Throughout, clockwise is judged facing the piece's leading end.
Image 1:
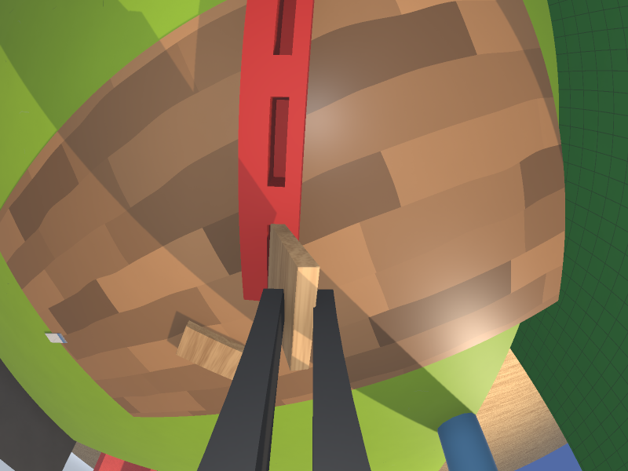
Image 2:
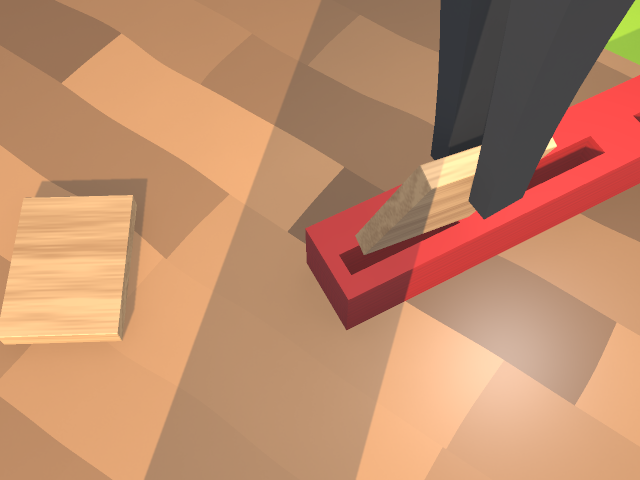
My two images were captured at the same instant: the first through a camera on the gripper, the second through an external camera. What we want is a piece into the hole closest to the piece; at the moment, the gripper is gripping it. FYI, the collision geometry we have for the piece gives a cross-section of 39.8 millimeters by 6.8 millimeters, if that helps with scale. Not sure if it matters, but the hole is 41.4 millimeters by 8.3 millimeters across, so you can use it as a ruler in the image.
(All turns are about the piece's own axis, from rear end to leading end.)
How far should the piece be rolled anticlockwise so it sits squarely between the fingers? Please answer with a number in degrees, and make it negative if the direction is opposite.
-5
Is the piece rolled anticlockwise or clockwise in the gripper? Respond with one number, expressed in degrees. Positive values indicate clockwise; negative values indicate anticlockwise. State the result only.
-5
